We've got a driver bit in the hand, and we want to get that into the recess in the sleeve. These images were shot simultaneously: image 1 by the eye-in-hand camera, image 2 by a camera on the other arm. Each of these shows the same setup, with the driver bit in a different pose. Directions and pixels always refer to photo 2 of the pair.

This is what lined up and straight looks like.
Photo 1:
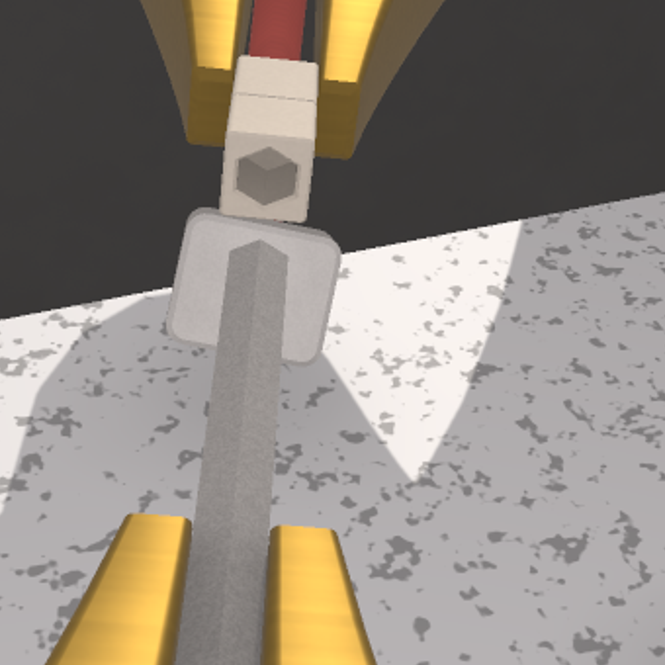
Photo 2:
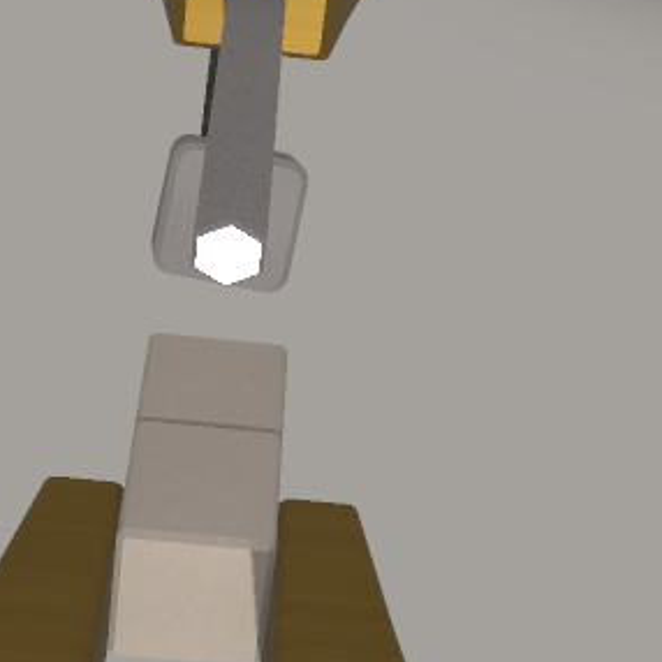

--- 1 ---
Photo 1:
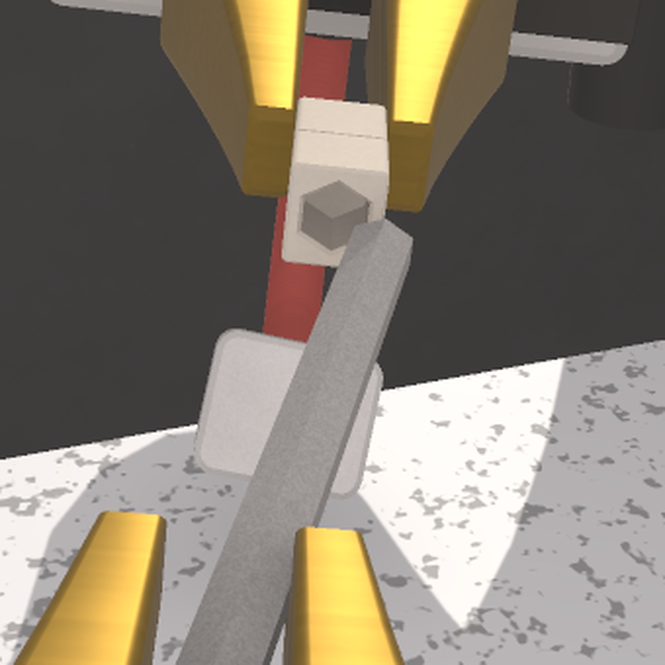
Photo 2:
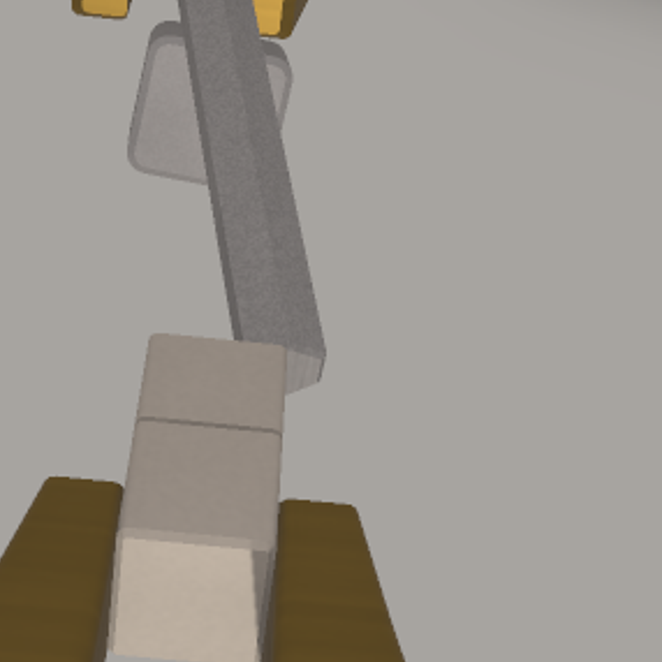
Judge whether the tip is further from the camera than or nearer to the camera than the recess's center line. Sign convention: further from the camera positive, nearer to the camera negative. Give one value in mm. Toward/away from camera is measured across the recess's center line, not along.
-1.5

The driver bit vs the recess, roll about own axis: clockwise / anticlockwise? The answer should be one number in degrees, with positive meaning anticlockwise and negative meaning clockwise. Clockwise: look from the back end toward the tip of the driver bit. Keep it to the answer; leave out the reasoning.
0
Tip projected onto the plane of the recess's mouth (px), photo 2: (283,388)

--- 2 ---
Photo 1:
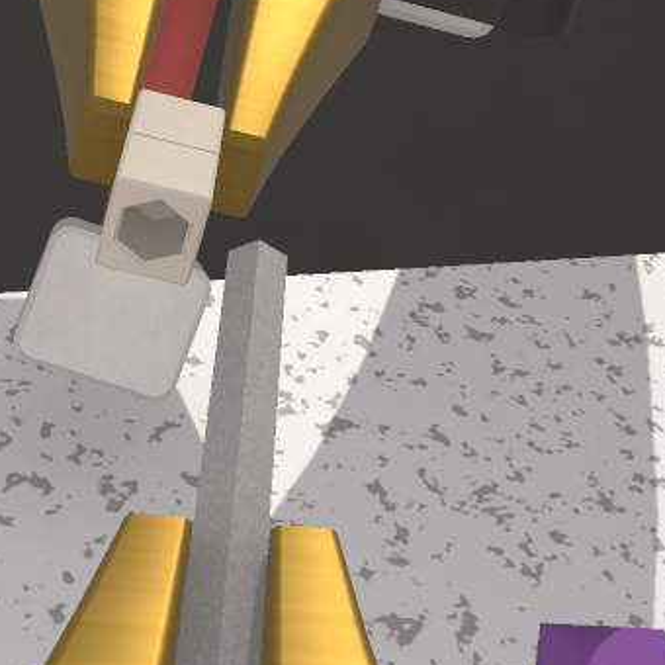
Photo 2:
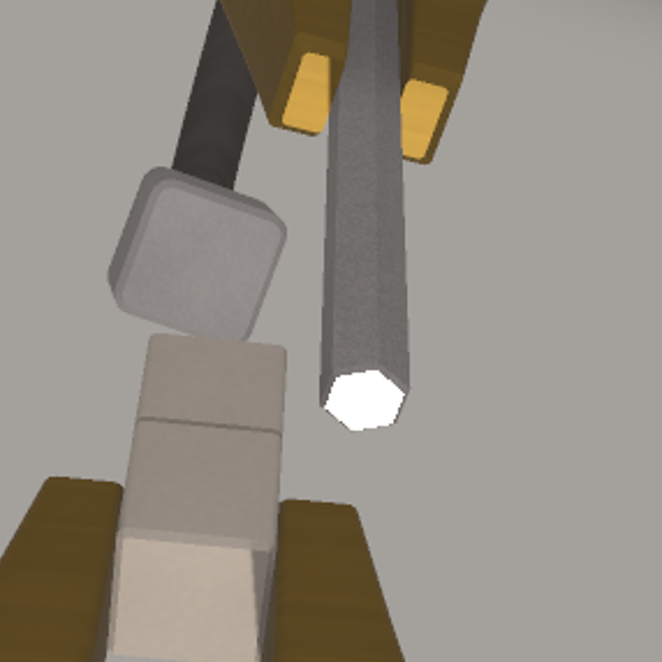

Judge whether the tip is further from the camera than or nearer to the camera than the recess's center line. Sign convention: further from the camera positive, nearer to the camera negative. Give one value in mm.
0.4

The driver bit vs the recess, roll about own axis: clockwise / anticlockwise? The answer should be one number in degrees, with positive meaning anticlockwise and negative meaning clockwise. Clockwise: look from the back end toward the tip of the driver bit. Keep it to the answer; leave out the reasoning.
10
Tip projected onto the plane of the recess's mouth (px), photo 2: (364,406)
